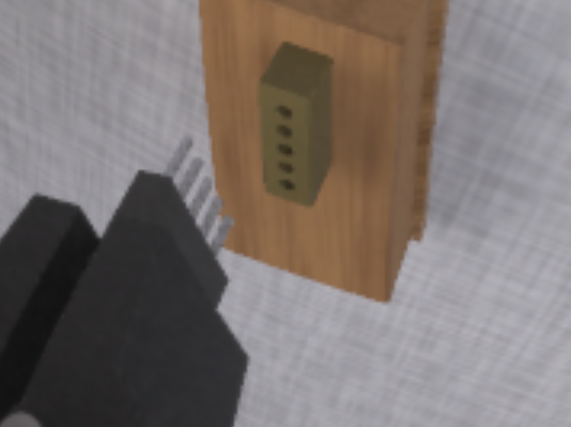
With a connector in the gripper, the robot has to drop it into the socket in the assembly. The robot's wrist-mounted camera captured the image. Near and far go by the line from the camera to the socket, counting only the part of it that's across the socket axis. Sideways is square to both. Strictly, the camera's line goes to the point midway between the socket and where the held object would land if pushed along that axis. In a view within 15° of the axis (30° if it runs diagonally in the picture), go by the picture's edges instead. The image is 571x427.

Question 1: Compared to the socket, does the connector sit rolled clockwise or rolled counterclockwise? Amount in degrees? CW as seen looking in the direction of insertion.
17° counterclockwise
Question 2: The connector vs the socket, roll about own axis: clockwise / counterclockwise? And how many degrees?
17° counterclockwise
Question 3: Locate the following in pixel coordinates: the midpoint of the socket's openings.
[285, 150]
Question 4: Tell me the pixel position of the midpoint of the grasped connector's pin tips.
[208, 180]
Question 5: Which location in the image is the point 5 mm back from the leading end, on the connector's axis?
[193, 211]
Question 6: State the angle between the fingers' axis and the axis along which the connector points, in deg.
0
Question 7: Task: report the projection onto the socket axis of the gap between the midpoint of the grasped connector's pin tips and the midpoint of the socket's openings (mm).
8.6
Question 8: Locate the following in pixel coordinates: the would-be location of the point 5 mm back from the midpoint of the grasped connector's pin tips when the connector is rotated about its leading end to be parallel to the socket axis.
[193, 210]
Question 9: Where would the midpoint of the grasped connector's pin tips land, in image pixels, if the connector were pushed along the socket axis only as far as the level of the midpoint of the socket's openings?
[235, 132]
